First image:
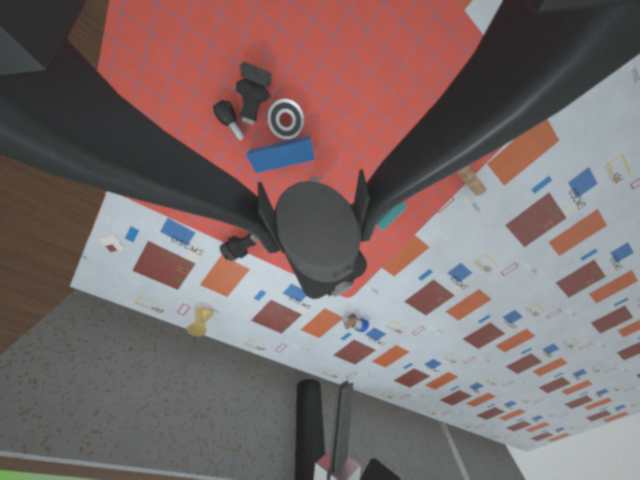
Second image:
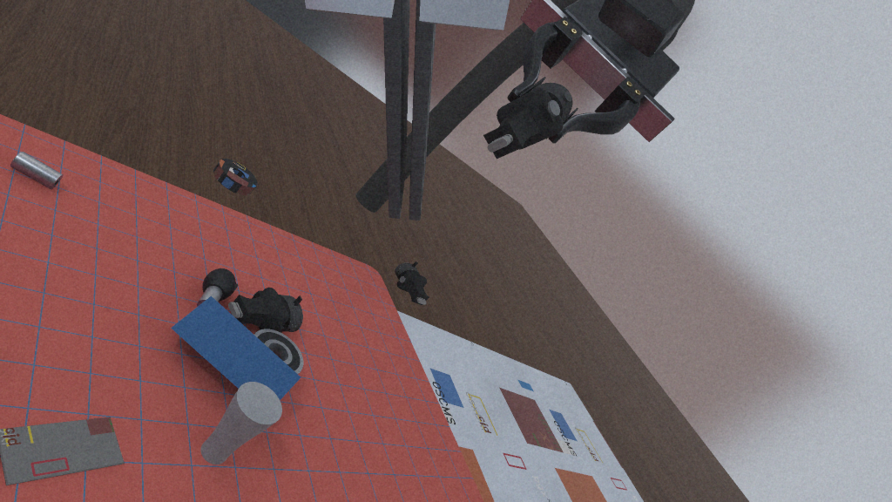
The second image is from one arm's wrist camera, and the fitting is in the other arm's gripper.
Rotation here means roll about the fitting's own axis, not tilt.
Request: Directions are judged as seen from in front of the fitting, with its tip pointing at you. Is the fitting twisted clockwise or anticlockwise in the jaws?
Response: clockwise

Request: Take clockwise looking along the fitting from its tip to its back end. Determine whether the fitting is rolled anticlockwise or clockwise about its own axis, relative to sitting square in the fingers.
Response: clockwise
